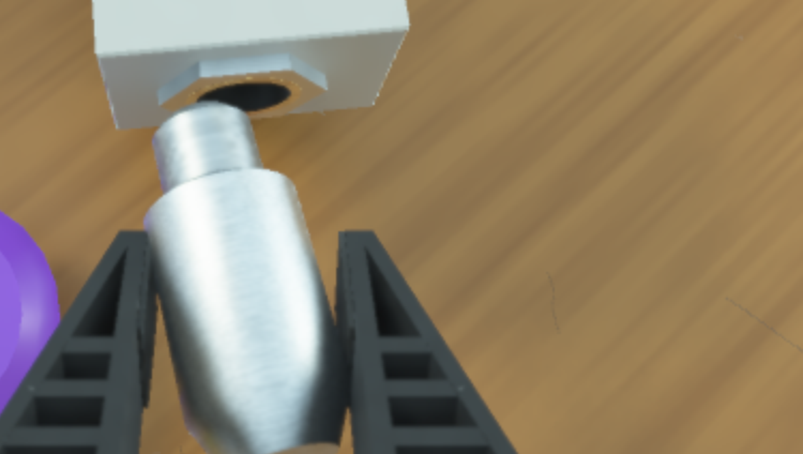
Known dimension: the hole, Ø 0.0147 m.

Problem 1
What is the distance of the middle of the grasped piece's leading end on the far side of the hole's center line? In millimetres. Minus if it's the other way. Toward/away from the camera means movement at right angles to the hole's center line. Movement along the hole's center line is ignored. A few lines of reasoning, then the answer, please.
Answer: Tip at (198, 120), hole at (243, 98)
Gap along the axis ≈ 6.5 mm
Pushed straight in, it lands at (194, 77)
Its miss has a component of 25.5 px toward the camera
Scale that way ≈ 2.18 px/mm
Offset = 25.5 / 2.18 = 11.7 mm
Answer: -11.7
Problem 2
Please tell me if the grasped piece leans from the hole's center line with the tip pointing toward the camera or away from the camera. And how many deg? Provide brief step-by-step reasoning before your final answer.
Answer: If it were straight, the grasped piece would be seen about 73° from end-on
It's seen about 60° from end-on
Its tail end leans 73 - 60 = 13° toward the camera, so its tip points away from the camera
Answer: Away, 13°
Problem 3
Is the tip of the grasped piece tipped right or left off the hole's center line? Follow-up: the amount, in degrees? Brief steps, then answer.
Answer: Tip at (198, 120)
30 mm back along its center line: (248, 321)
If it were straight, that would be at (219, 338)
The difference has a component of 31.0 px right
At about 7.77 px/mm, that's 31.0 / 7.77 = 4.0 mm
Its tail end leans asin(4.0 / 30) = 8° that way, so its tip points left
Answer: Left, 8°
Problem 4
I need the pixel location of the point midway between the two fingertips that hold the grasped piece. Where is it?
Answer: (246, 270)
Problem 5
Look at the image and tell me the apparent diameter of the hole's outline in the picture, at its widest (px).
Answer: 95 px
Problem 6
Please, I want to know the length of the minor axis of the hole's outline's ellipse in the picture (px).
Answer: 30 px
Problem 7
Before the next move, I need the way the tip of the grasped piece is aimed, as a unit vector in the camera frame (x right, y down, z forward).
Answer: [-0.23, -0.81, 0.54]
